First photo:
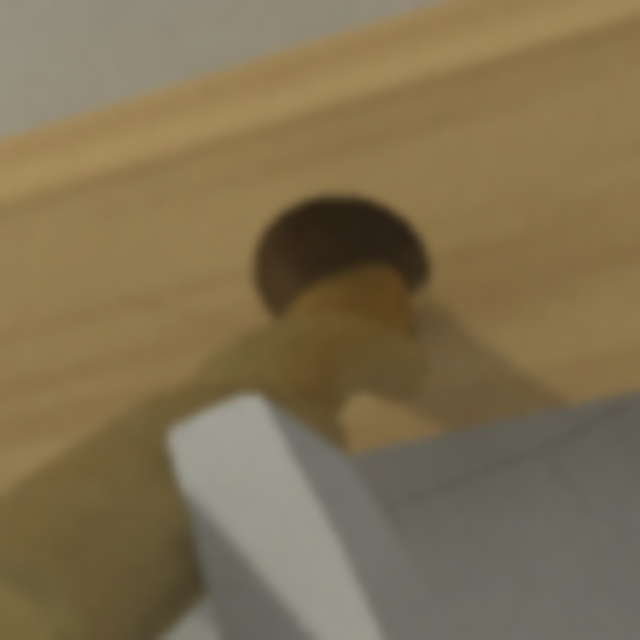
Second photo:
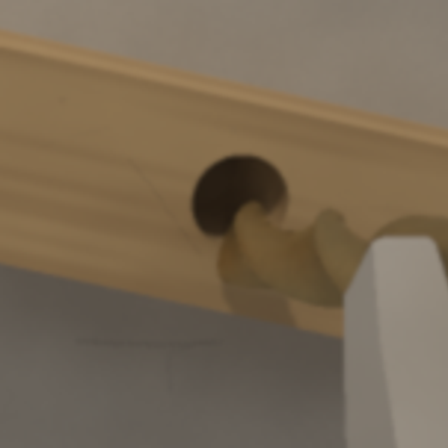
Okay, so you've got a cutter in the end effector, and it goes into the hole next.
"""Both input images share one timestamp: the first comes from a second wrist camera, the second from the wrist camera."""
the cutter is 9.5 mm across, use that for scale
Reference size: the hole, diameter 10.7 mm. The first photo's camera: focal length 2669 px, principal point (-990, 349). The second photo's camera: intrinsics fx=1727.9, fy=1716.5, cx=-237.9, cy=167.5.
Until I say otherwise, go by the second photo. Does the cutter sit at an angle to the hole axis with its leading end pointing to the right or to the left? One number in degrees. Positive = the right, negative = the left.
-1.4

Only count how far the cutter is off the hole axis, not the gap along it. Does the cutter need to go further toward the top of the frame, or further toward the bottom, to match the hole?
Further toward the top

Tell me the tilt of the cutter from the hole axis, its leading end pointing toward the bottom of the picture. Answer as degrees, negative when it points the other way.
11.0
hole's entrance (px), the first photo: (339, 271)
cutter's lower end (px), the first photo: (380, 331)
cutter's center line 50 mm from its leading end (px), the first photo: (182, 486)
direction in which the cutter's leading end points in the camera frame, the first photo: [0.60, -0.16, 0.78]
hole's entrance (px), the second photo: (240, 201)
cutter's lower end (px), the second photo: (242, 243)
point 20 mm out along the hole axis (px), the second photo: (295, 245)
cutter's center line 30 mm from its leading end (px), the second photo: (340, 259)
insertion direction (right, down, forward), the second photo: [0.00, -0.20, 0.98]
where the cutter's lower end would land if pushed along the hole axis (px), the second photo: (239, 241)
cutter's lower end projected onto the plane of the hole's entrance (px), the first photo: (381, 325)
